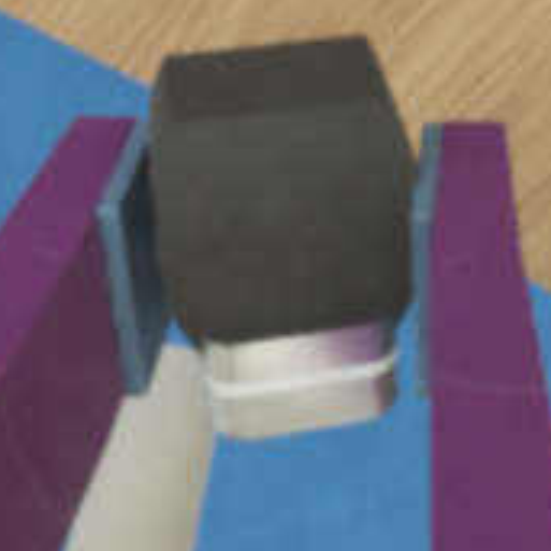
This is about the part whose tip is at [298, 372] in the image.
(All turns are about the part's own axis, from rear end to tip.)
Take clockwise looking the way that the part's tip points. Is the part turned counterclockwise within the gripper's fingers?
yes
